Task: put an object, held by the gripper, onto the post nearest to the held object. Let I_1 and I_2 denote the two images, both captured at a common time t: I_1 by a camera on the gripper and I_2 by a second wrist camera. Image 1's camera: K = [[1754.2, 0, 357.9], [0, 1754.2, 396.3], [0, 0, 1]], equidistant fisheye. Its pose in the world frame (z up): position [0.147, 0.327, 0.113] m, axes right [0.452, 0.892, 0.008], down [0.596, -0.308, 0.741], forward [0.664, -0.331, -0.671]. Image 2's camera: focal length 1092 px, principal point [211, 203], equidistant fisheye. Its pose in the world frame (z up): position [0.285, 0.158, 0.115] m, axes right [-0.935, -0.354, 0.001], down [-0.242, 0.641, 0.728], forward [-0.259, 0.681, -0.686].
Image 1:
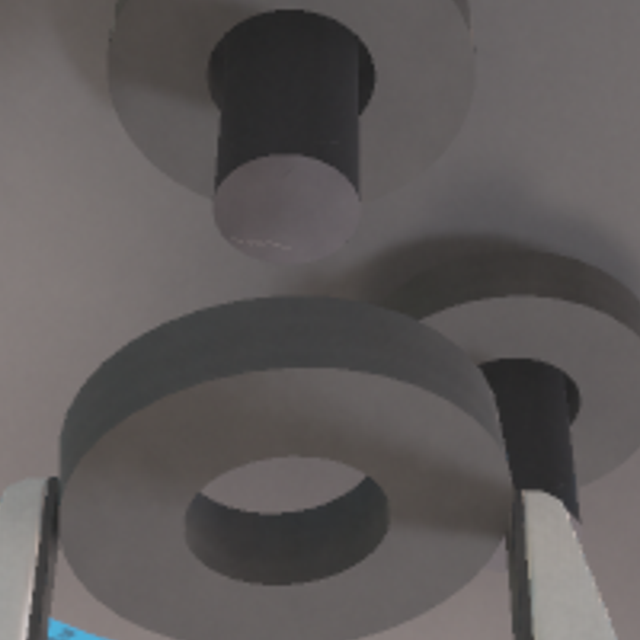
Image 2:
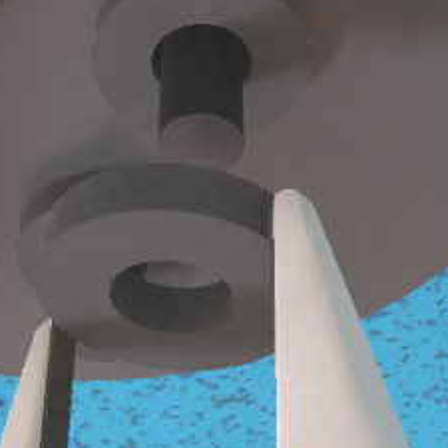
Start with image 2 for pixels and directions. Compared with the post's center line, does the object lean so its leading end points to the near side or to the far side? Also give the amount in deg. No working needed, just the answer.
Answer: Near side, 4°
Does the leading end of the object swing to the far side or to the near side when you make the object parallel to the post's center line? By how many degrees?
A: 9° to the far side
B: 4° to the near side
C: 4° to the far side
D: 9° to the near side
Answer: C
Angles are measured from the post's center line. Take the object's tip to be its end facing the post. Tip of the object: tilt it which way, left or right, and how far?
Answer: 4° to the left
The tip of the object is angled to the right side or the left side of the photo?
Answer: It is angled to the right side.
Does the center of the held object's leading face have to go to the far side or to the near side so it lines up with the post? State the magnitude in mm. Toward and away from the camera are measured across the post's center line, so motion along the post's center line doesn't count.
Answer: Far side, 3.6 mm
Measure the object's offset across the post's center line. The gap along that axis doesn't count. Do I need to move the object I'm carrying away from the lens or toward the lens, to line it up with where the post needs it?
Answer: I need to move it away from the lens.
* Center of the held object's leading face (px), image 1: [280, 450]
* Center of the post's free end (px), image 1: [286, 210]
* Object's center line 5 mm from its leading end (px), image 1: [284, 495]
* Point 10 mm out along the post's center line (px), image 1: [284, 284]
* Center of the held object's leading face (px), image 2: [177, 252]
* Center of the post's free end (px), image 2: [200, 145]
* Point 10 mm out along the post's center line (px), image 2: [200, 190]
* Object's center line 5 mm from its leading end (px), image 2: [174, 280]
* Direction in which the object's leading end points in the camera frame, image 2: [0.07, -0.77, 0.64]
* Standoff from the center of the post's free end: 25.6 mm
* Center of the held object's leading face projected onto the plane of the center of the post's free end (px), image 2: [180, 128]
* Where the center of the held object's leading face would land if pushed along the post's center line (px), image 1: [286, 248]
